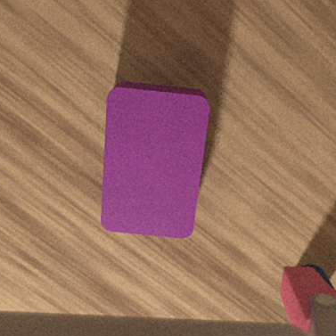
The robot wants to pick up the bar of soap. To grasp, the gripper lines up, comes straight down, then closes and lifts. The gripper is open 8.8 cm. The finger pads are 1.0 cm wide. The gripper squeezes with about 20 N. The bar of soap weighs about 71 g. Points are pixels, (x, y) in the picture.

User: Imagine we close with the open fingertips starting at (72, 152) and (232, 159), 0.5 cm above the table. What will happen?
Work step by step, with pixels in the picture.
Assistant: Way in: clear.
The fingers overlap it by 1.8 cm from their tips.
Width at the pads: 5.0 cm
Once gripped, the pads press on it head-on.
Weight: about 71 g
Center of mass: (153, 160), 0.1 cm horizontally from the middle of where it's gripped
The pads can hold that.
Answer: It's held firmly, and lifts cleanly.
